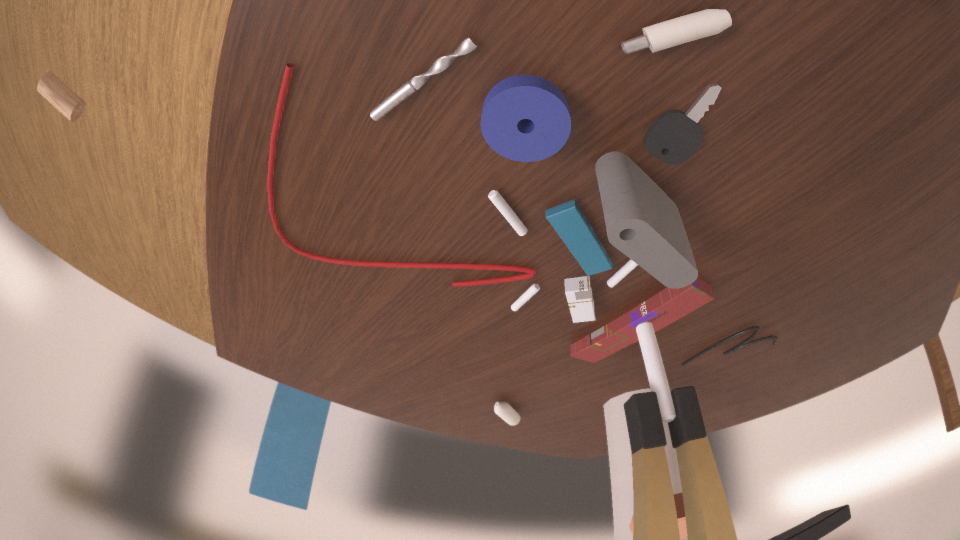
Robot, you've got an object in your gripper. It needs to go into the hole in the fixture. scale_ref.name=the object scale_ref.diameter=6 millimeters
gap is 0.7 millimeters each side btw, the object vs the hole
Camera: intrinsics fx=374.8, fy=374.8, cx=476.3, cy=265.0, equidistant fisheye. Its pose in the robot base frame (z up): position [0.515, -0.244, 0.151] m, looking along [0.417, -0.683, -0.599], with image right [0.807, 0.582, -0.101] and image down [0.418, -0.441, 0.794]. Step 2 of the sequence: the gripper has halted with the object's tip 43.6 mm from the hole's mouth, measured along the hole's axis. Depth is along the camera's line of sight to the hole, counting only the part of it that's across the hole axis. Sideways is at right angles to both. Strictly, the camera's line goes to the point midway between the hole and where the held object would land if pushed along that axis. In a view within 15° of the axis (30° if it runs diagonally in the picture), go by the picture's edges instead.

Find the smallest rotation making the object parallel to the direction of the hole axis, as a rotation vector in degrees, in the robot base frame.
[6, -3, 0]
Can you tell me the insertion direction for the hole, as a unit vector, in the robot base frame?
[0.00, 0.00, -1.00]
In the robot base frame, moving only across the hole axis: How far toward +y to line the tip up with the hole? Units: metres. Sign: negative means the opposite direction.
-0.001
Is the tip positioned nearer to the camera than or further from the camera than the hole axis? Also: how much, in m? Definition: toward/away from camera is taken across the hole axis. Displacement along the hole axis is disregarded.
nearer, 0.003 m
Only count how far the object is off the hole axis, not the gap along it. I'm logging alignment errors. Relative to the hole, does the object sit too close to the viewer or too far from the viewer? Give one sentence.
It sits too close to the viewer.
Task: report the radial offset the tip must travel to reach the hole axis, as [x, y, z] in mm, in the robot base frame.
[2.3, -1.2, 0.0]
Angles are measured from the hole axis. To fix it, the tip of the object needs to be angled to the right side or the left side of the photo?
It needs to be angled to the right side.
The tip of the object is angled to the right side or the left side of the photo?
It is angled to the left side.
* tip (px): [643, 324]
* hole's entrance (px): [627, 234]
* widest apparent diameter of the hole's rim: 17 px
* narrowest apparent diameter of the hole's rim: 11 px
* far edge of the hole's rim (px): [628, 240]
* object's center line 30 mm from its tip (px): [664, 406]
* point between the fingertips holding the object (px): [659, 395]
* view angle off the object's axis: 63°
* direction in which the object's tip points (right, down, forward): [-0.01, -0.76, 0.64]
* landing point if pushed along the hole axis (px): [626, 230]
